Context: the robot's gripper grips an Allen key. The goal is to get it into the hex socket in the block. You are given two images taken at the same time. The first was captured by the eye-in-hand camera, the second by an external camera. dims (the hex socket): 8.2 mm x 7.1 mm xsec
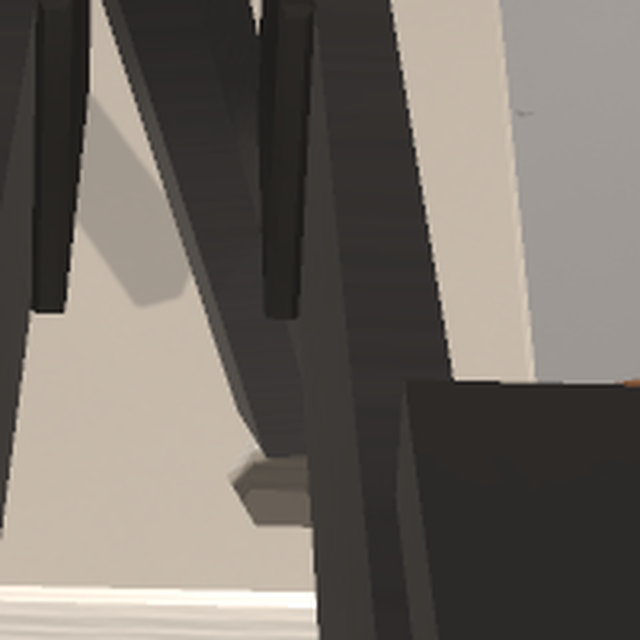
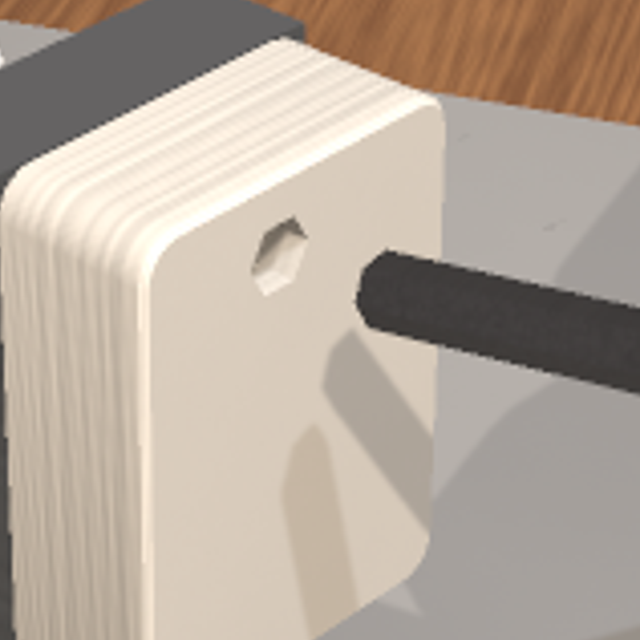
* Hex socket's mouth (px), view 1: (284, 477)
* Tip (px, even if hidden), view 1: (294, 410)
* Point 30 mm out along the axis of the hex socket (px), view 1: (311, 239)
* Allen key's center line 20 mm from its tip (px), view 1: (253, 270)
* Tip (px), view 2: (372, 288)
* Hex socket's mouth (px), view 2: (279, 256)
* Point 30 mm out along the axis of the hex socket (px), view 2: (532, 373)
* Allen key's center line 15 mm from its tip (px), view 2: (518, 322)
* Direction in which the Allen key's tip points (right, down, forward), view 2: [-0.80, -0.20, 0.56]
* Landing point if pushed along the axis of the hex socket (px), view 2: (279, 245)
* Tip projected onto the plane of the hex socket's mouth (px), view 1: (285, 494)
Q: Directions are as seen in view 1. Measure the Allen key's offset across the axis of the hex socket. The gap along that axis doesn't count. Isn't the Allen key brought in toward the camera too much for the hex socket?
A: Yes
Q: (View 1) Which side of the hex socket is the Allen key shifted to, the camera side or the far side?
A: The camera side, 1.2 mm.
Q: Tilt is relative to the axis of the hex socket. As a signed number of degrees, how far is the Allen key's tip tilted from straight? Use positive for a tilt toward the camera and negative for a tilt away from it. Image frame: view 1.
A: -6°
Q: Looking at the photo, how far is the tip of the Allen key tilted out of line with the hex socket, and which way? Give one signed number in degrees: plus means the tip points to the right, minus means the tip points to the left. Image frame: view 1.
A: 10°
